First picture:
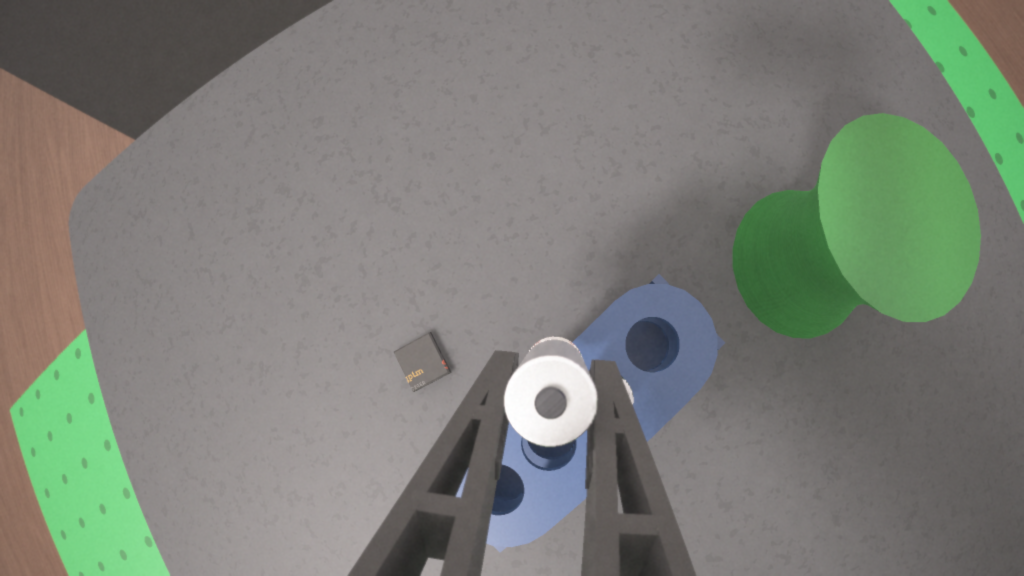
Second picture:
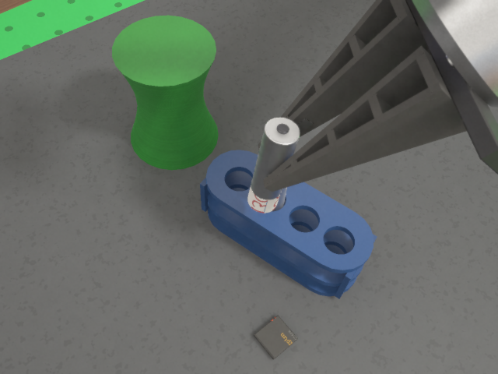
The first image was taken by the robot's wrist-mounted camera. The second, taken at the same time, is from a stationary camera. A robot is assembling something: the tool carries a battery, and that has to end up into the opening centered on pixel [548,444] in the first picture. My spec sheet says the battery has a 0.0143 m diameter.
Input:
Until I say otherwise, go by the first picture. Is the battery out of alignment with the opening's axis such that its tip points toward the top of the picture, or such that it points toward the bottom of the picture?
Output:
Up
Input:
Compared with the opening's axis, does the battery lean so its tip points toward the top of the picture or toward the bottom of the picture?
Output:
Up
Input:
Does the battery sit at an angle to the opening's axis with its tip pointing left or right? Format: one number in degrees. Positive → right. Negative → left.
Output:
-1
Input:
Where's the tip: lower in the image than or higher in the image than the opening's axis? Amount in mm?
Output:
23 mm higher
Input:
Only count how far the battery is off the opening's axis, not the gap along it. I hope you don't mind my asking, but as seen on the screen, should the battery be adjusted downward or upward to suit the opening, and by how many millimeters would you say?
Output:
Downward, 23 mm
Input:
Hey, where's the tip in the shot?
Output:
(554, 365)
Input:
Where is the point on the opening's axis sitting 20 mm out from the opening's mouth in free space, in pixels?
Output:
(544, 457)
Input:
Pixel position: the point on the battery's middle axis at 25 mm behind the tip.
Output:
(552, 379)
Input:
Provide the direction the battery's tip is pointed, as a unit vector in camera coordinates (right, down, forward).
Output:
[0.09, 0.03, 1.00]
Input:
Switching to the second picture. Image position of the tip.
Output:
(262, 200)
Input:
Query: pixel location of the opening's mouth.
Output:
(304, 218)
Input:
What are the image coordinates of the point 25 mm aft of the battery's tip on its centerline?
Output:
(271, 168)
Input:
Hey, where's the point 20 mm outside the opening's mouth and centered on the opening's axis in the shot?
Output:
(310, 198)
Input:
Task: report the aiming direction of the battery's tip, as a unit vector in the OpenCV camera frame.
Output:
[-0.14, 0.58, 0.80]
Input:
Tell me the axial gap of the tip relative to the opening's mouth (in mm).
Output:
20
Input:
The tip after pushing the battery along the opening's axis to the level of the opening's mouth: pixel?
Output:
(259, 221)
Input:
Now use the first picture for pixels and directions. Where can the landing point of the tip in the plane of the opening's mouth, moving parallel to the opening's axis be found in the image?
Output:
(556, 364)
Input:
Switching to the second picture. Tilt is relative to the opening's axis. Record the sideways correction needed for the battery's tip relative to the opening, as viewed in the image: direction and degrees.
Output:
Right, 4°
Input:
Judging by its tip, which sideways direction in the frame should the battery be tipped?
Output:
Right
